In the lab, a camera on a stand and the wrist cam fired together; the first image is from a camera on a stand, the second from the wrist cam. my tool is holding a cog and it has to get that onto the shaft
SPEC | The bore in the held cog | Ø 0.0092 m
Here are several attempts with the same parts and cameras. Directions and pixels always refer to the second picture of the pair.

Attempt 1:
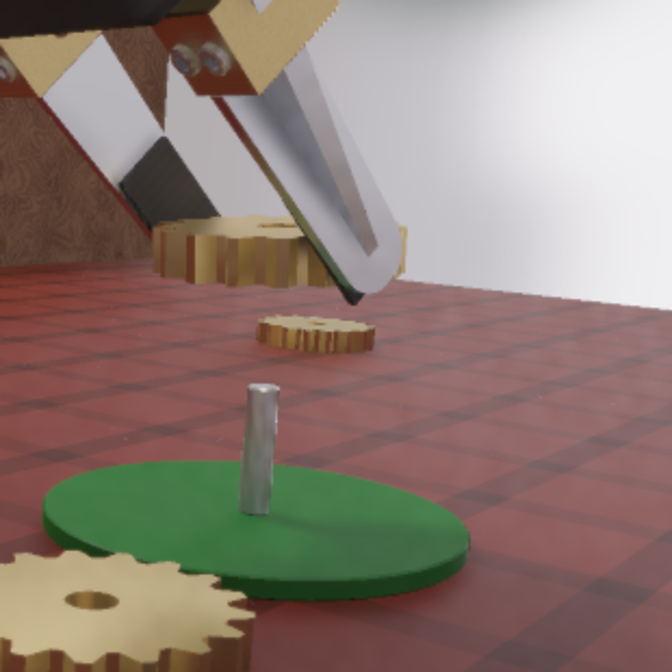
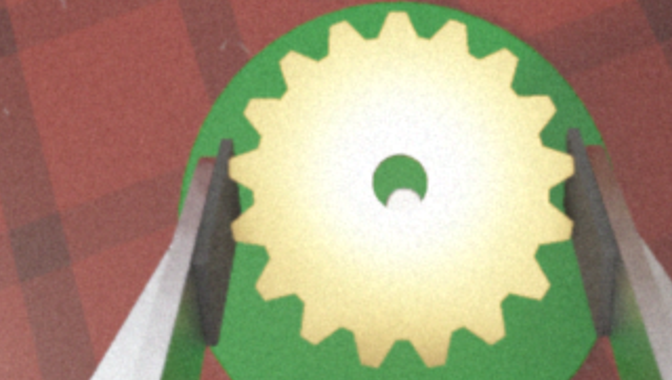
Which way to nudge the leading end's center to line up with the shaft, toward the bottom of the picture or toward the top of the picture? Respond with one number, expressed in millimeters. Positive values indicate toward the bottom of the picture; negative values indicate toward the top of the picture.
1.5
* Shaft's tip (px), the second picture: (404, 207)
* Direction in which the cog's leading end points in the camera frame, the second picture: [0.04, 0.27, 0.96]
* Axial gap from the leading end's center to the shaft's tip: 24.9 mm

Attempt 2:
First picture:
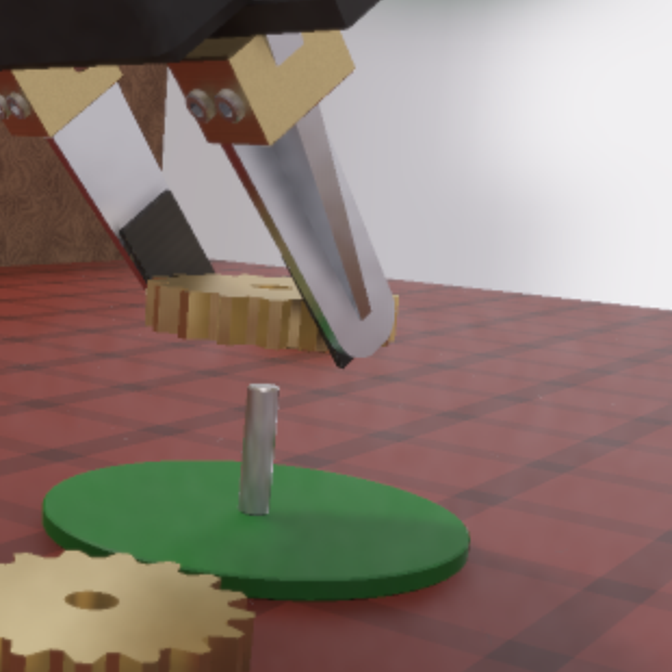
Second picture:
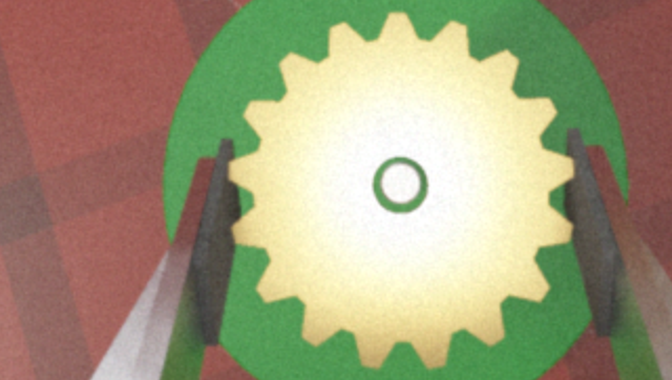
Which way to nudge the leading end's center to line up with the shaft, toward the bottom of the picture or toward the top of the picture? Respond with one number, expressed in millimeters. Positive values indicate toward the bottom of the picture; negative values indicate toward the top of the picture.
0.0
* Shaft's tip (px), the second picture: (400, 183)
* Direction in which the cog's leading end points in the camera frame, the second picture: [0.04, 0.22, 0.97]
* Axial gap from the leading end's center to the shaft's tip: 12.0 mm
